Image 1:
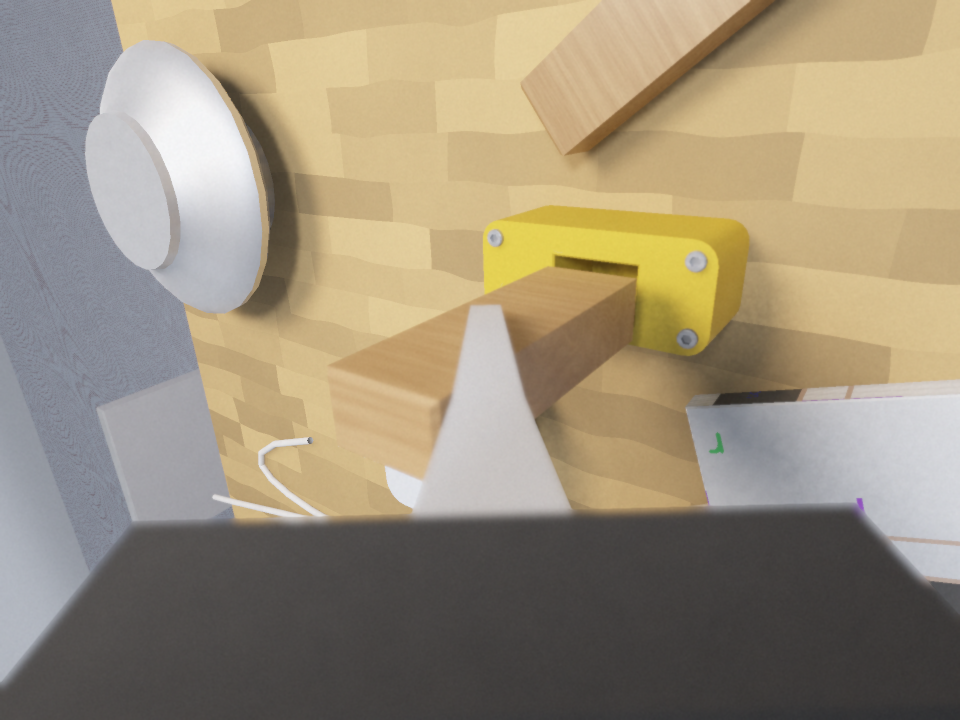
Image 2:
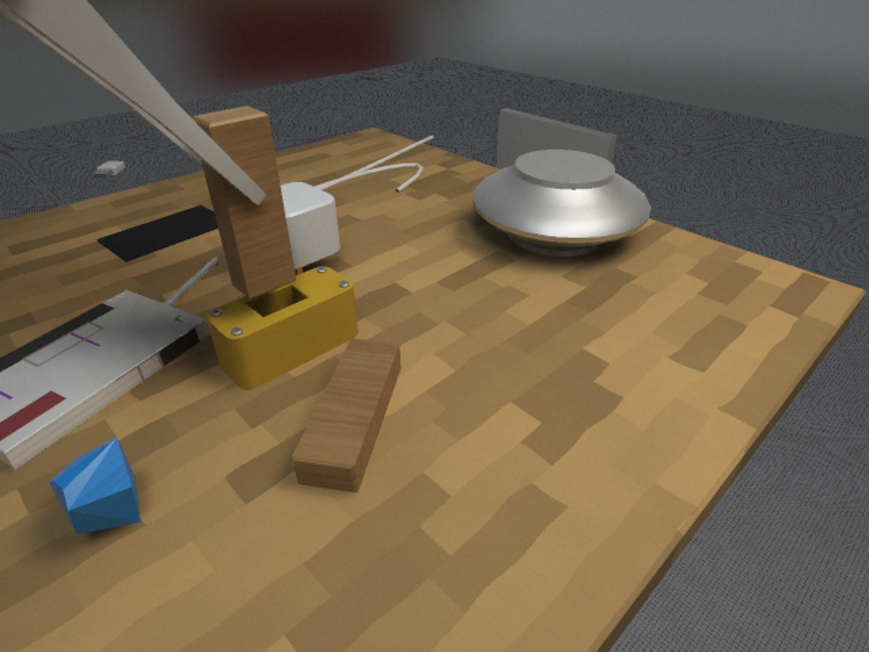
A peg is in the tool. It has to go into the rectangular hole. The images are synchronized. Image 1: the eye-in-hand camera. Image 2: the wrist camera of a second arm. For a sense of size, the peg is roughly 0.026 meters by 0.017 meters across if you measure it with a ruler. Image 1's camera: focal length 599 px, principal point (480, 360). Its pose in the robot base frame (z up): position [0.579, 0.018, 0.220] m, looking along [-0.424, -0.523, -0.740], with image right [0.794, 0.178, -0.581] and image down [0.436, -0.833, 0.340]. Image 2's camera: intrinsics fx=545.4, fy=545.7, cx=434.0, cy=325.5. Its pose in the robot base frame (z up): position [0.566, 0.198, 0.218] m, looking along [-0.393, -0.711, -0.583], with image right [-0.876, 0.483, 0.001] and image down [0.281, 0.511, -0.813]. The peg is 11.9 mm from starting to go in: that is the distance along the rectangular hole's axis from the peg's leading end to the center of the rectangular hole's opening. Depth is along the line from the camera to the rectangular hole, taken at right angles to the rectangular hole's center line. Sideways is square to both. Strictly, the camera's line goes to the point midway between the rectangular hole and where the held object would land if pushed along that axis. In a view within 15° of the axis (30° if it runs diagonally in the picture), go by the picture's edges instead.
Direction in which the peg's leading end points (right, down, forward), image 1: [0.58, -0.34, 0.74]
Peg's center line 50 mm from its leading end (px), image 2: (245, 189)
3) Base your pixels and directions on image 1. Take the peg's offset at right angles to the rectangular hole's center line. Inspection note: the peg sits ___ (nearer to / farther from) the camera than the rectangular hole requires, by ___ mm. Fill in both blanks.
Nearer to, 4.6 mm
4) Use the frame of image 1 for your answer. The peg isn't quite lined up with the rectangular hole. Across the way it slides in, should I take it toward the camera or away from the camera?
away
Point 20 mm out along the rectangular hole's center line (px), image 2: (270, 266)
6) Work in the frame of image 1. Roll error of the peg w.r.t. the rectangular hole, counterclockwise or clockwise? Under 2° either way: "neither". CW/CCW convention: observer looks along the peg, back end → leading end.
neither
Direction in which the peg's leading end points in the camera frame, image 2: [0.00, 0.81, 0.58]
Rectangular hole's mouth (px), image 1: (592, 289)
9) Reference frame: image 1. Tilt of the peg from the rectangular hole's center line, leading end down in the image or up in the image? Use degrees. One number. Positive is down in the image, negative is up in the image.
0
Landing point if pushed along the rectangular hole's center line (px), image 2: (269, 304)
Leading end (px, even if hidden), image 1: (591, 301)
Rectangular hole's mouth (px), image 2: (277, 299)
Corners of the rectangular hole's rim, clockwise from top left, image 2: (246, 302), (290, 284), (308, 297), (263, 316)
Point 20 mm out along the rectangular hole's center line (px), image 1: (559, 308)
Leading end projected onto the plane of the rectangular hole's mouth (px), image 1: (609, 290)
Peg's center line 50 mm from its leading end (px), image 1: (486, 364)
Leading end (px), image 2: (265, 284)
